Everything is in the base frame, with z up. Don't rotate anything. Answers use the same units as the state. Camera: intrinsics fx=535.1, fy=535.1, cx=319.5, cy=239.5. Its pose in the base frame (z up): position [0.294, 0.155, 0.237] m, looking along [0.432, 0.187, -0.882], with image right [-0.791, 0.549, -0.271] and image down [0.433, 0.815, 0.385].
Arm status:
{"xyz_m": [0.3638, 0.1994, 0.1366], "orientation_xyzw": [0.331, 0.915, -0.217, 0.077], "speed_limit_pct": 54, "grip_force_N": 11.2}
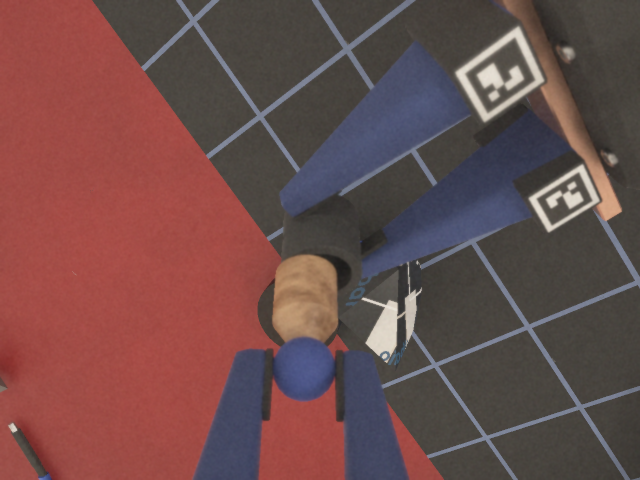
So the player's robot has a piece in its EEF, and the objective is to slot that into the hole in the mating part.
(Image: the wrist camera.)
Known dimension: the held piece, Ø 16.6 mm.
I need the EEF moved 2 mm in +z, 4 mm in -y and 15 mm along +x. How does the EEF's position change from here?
[0.0150, -0.0040, 0.0020]
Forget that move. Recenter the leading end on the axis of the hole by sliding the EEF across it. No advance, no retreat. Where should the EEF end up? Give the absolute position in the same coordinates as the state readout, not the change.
[0.3607, 0.2020, 0.1353]
